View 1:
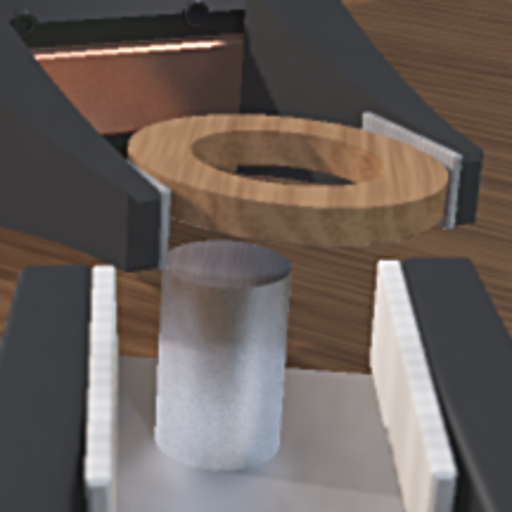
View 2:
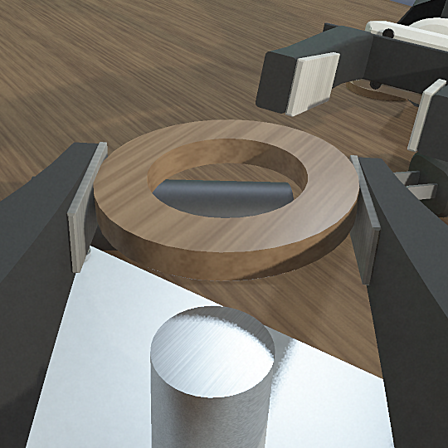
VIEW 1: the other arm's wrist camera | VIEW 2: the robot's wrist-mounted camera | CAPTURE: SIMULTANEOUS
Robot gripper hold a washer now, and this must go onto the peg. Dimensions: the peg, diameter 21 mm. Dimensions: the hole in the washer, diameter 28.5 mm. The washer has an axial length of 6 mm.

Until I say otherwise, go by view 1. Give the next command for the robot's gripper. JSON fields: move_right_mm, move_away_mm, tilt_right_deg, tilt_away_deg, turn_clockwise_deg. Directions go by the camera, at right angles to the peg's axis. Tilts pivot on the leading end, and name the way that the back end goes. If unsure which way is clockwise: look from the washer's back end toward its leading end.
{"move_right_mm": -8.0, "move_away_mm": 16.3, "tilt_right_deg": -2, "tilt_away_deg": -1, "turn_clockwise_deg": 0}
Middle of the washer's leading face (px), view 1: [283, 192]
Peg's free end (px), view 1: [226, 263]
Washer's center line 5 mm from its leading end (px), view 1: [286, 159]
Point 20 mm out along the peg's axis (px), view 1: [233, 145]
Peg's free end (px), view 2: [213, 347]
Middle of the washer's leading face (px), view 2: [228, 200]
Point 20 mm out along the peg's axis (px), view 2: [217, 251]
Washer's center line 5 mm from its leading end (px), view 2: [227, 176]
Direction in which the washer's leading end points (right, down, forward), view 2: [-0.02, 0.89, 0.46]
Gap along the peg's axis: 18.1 mm
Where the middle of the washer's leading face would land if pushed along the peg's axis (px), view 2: [223, 279]
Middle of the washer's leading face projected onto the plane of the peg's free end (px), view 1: [275, 306]
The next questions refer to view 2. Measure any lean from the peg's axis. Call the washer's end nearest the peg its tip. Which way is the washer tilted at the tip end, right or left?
Right
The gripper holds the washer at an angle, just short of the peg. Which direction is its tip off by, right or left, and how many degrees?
Right, 3 degrees
